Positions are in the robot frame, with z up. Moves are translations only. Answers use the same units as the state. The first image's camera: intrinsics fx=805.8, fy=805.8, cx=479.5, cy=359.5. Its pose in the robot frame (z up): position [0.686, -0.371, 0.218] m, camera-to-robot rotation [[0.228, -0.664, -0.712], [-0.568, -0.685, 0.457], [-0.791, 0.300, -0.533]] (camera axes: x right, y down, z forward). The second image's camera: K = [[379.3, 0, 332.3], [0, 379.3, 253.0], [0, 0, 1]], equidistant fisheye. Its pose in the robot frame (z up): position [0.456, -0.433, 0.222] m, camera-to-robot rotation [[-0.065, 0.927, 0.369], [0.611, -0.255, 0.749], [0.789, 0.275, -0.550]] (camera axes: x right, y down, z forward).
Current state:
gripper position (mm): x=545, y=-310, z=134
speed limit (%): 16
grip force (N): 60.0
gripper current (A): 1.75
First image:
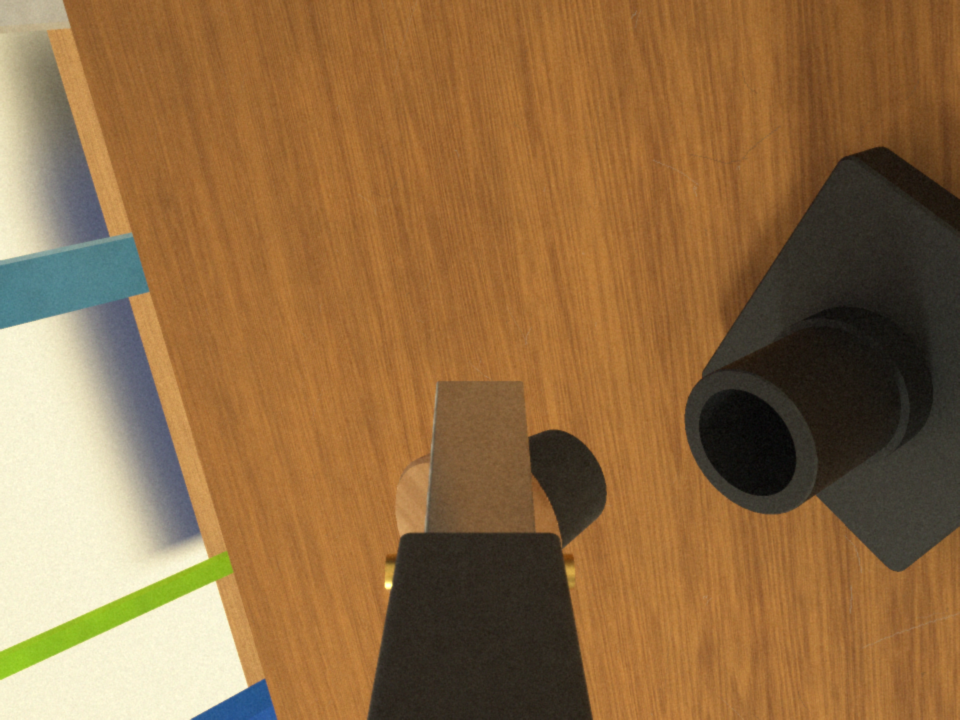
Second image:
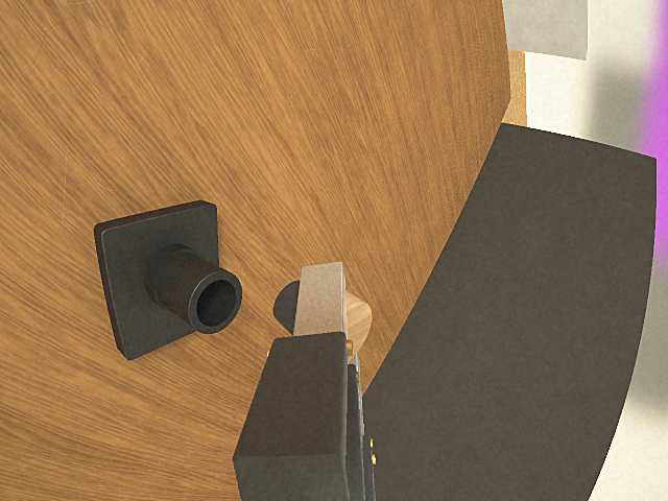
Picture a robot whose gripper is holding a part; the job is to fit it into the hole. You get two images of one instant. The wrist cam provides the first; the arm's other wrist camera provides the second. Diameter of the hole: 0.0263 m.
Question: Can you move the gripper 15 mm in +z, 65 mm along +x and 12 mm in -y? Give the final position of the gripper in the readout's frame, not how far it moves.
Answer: x=610, y=-322, z=149
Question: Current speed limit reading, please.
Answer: 16%
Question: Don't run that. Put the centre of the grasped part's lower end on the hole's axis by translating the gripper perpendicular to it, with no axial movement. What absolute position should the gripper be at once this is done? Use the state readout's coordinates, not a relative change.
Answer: x=555, y=-326, z=134
